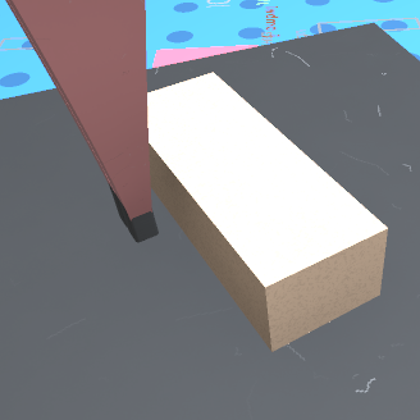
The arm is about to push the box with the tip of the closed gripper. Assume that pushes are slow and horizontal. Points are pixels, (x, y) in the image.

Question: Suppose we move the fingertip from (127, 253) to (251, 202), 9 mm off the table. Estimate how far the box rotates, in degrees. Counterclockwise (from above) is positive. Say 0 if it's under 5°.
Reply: 0
